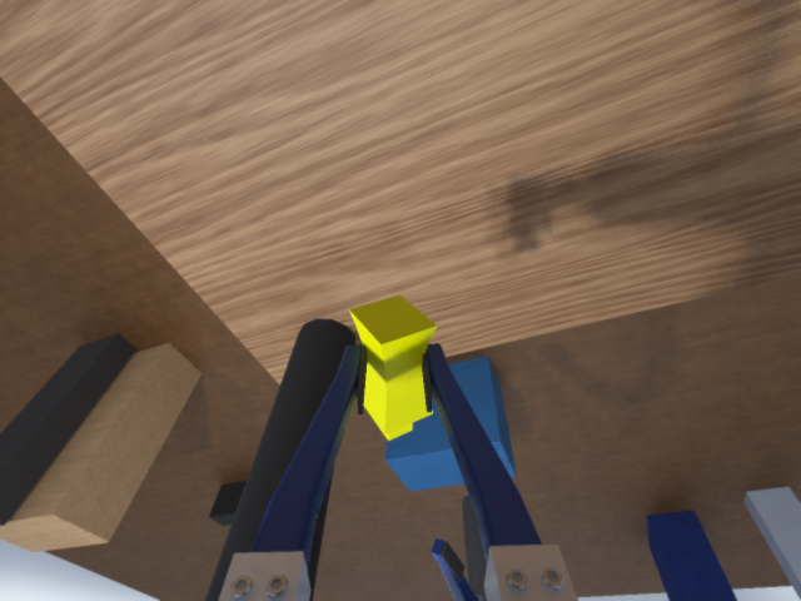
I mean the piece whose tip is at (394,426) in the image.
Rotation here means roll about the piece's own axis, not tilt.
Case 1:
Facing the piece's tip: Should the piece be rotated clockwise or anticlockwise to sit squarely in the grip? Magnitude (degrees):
Anticlockwise, 29 degrees
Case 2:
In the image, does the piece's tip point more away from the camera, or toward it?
Away
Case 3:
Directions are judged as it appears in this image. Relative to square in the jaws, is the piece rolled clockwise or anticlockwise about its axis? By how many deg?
Anticlockwise, 29 degrees
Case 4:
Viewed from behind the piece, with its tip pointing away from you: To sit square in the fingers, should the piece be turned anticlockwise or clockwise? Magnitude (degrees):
Clockwise, 29 degrees
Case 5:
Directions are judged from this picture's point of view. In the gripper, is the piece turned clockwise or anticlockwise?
Anticlockwise
